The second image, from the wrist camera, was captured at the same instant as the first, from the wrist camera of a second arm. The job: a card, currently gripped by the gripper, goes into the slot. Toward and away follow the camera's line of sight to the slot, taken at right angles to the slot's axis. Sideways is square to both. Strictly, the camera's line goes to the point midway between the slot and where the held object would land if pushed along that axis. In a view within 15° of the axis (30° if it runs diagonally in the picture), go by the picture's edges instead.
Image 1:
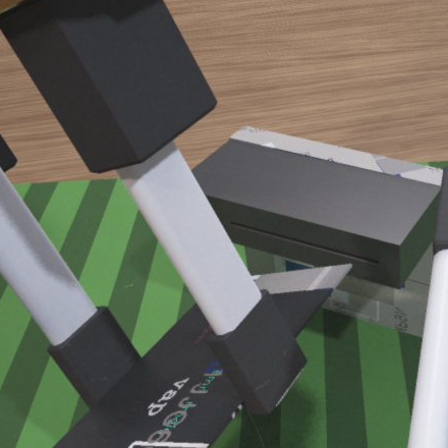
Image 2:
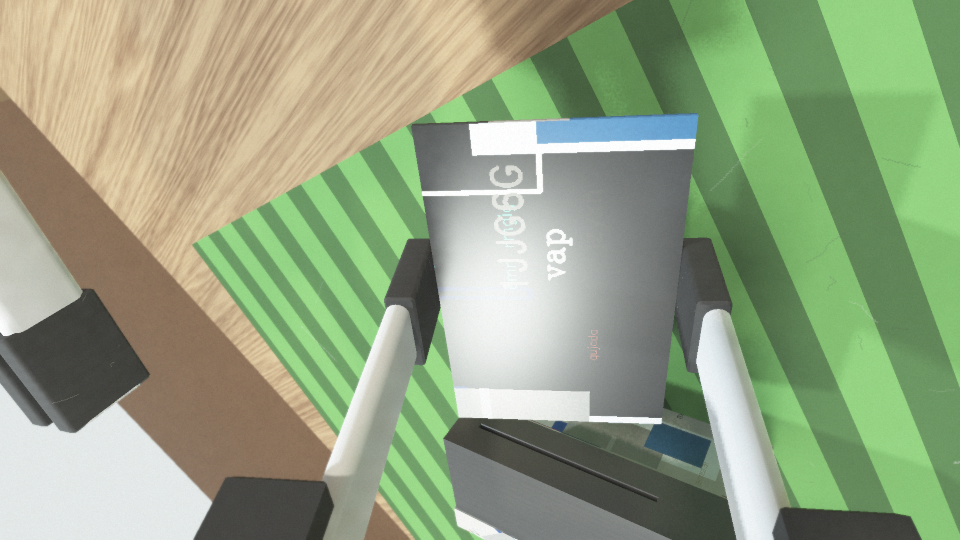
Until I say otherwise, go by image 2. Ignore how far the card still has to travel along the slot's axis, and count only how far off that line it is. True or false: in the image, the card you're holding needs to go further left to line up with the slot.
False
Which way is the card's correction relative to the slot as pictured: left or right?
Right
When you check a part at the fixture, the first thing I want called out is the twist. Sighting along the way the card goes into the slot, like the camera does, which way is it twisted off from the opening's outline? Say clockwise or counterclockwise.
counterclockwise
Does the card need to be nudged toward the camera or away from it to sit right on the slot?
Toward it
